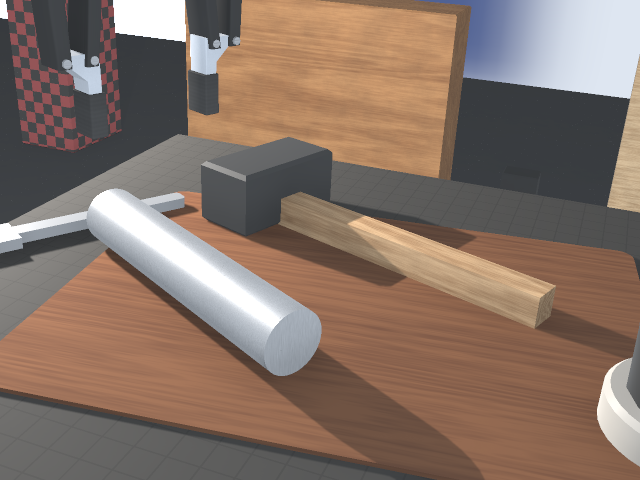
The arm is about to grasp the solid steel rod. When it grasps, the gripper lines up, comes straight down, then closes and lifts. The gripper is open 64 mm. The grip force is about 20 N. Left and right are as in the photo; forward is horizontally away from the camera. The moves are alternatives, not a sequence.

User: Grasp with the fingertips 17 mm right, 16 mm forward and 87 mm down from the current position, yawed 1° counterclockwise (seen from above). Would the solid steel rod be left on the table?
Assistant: Yes

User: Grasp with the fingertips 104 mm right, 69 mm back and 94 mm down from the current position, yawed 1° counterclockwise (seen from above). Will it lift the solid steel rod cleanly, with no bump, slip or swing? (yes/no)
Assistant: no

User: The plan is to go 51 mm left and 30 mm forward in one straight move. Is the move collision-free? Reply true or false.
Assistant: true
